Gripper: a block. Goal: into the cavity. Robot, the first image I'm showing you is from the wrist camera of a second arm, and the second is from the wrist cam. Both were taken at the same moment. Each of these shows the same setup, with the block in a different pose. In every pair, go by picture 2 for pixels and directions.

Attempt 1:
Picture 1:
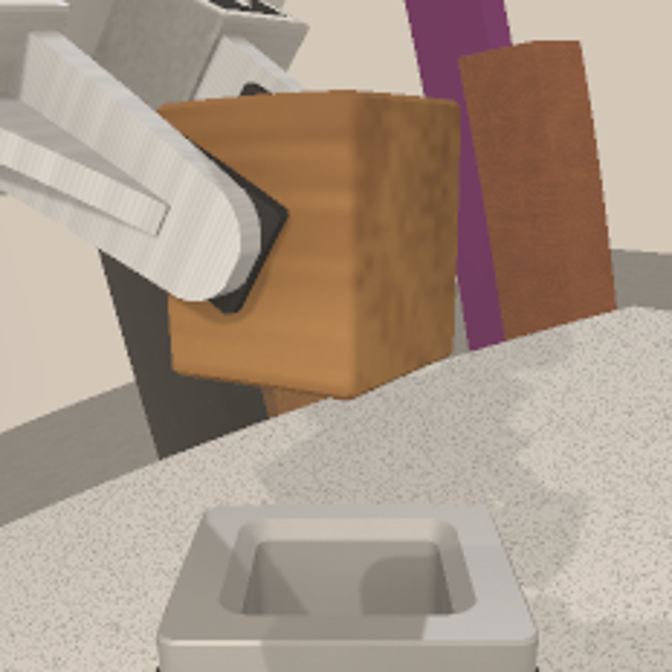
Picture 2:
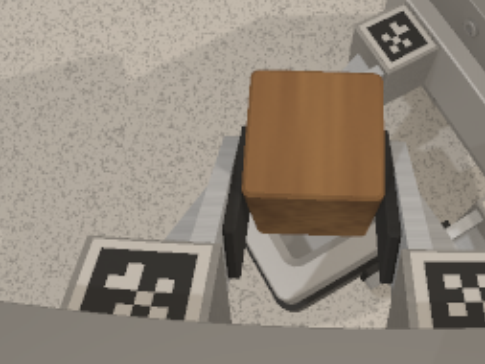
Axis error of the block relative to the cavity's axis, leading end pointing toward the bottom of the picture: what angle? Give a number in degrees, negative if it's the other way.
+2

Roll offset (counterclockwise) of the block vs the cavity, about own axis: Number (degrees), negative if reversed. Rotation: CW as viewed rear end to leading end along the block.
-32
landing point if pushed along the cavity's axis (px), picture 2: [317, 207]
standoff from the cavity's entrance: 21 mm

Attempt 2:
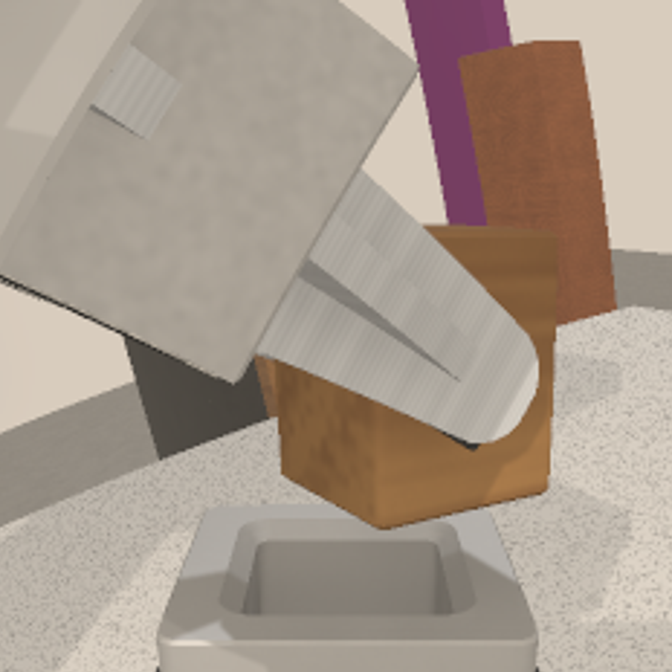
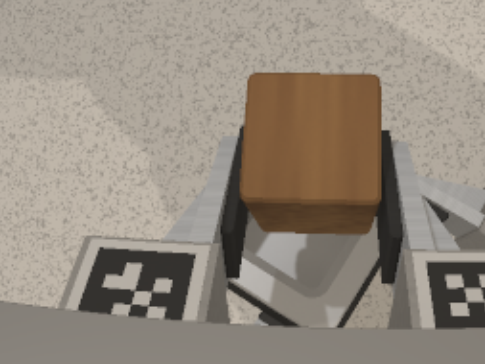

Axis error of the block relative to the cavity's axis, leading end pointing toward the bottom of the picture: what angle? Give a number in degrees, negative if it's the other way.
-1

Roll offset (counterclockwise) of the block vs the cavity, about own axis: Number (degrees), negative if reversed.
+30
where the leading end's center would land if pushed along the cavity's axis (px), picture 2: [316, 192]
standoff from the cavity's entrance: 9 mm

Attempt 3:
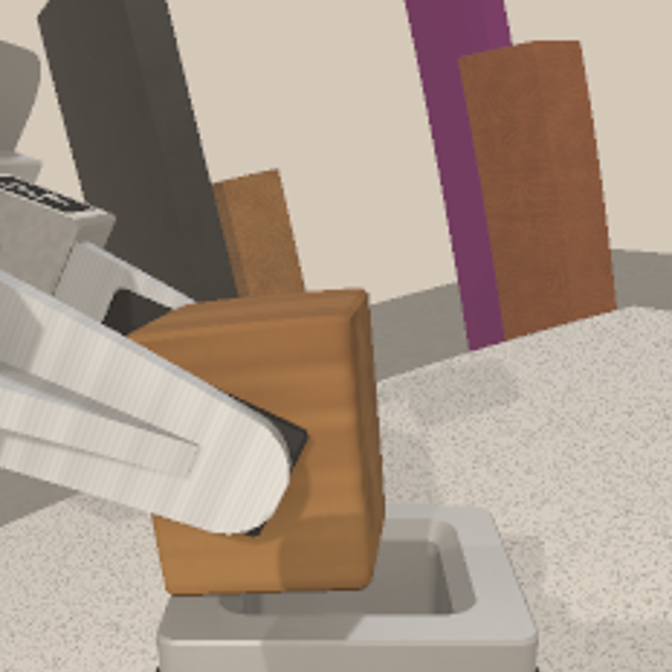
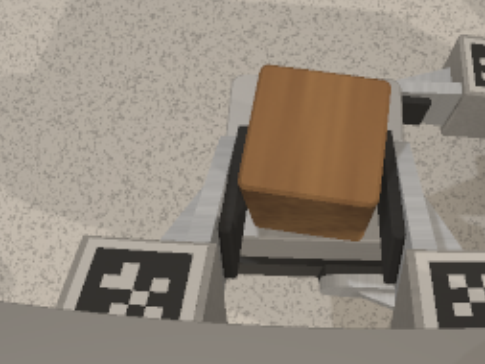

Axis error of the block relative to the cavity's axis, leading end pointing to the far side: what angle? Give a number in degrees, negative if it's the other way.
+5

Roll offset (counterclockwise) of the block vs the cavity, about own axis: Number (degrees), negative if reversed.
-7
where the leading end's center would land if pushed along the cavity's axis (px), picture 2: [314, 184]
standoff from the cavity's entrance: 1 mm

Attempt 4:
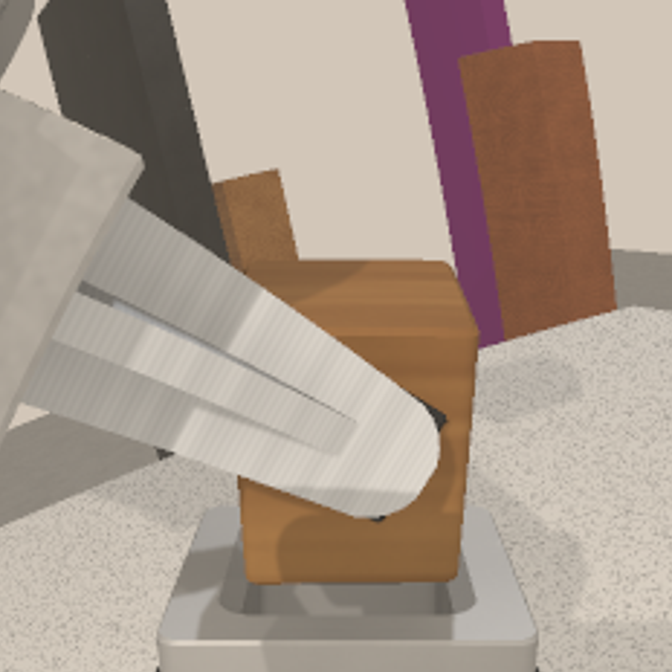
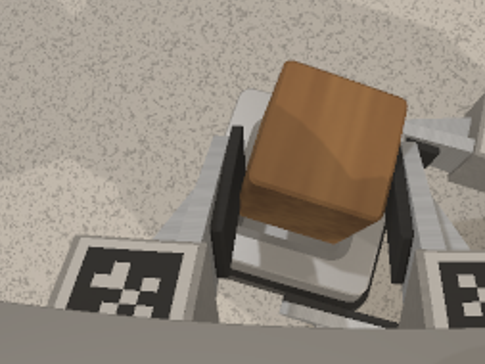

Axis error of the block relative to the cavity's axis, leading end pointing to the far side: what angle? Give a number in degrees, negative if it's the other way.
+4

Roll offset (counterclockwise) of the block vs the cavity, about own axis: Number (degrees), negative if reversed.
+1
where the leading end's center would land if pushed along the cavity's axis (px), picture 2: [300, 184]
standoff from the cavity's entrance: 4 mm

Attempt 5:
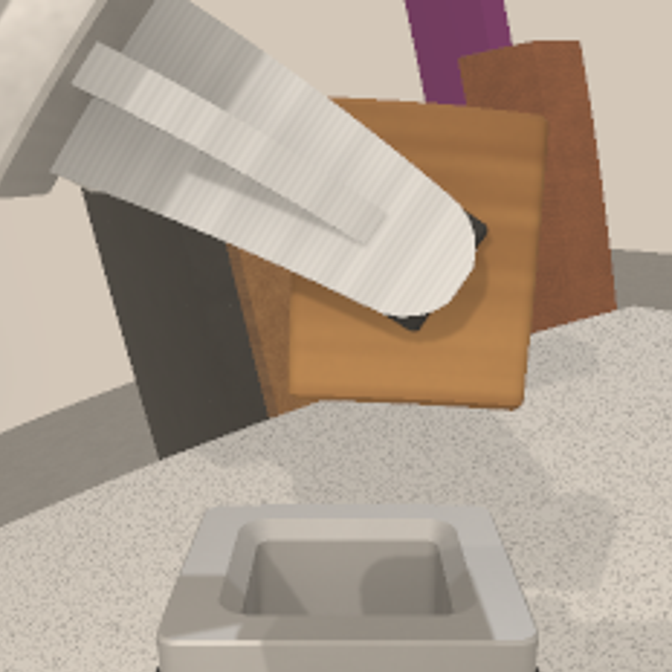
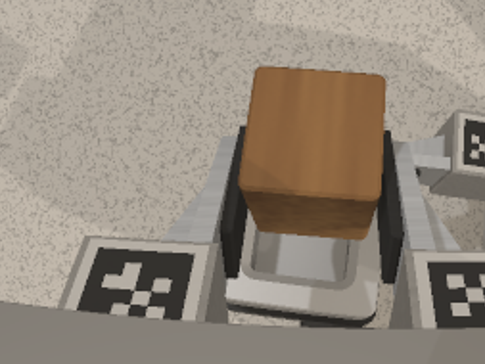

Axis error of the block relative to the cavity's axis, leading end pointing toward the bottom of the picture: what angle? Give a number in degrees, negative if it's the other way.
+3

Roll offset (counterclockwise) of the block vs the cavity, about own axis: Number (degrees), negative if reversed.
+2
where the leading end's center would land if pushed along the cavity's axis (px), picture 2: [315, 208]
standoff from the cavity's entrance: 20 mm

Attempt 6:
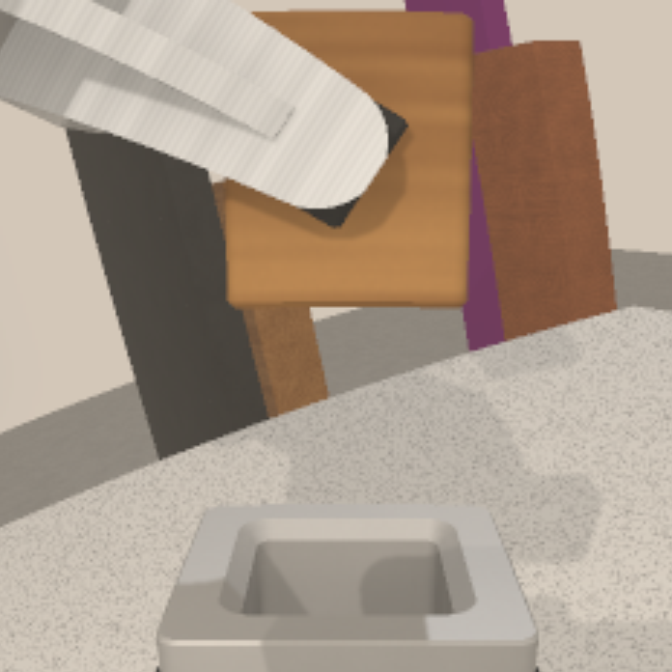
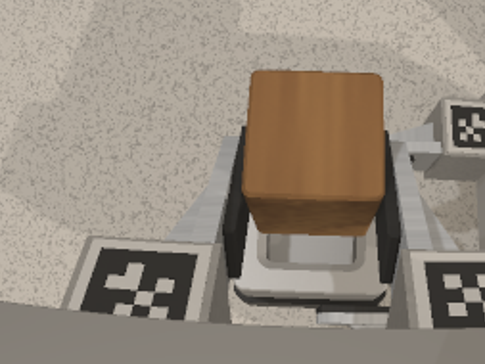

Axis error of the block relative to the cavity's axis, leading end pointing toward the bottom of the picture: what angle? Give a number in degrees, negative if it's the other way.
0

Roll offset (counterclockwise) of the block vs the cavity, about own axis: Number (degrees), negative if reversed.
0
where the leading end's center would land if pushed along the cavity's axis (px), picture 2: [312, 217]
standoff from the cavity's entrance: 28 mm
